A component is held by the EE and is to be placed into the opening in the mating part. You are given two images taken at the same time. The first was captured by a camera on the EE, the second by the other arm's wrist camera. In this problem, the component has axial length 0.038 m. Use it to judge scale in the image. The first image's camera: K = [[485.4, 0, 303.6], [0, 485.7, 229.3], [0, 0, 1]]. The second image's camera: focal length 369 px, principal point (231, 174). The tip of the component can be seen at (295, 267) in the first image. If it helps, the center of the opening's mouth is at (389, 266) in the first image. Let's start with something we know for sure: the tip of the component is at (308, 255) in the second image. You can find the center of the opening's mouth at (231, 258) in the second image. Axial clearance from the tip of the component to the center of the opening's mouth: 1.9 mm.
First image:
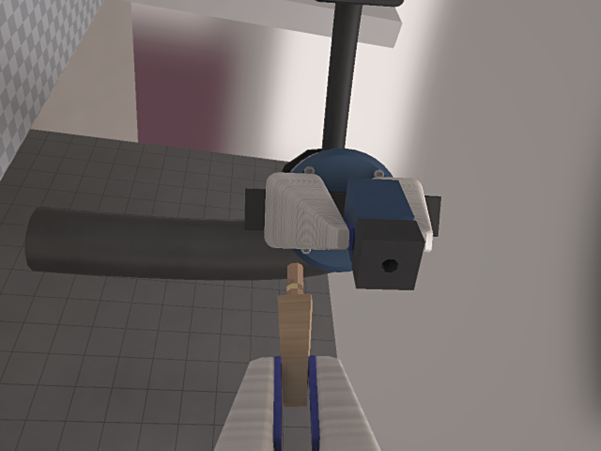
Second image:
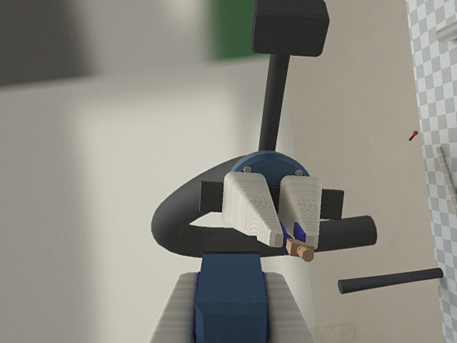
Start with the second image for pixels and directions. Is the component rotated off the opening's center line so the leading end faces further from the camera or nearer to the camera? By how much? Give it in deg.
17.9 degrees nearer
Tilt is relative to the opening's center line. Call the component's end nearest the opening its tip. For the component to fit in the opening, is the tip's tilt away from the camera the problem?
No
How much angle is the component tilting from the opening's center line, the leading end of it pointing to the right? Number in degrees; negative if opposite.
3.9
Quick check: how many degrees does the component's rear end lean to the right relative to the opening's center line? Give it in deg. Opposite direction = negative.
-3.9
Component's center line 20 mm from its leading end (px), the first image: (295, 332)
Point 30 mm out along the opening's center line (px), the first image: (413, 343)
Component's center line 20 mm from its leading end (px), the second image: (297, 247)
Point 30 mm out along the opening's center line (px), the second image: (231, 224)
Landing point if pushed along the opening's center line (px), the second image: (309, 258)
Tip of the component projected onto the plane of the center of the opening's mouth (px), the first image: (295, 262)
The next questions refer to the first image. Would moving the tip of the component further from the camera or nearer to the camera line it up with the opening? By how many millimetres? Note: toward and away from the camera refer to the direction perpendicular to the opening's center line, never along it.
6.5 mm further
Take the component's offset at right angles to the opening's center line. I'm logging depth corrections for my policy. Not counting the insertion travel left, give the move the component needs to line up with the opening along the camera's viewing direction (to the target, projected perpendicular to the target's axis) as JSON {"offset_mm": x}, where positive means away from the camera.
{"offset_mm": 6.5}
